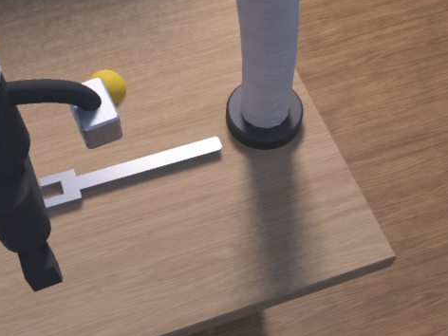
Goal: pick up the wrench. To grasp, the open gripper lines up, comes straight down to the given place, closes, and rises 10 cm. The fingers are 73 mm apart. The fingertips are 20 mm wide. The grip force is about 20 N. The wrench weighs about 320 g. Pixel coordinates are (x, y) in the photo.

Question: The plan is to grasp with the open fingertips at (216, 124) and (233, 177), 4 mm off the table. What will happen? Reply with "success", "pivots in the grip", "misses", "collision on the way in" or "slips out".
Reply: pivots in the grip
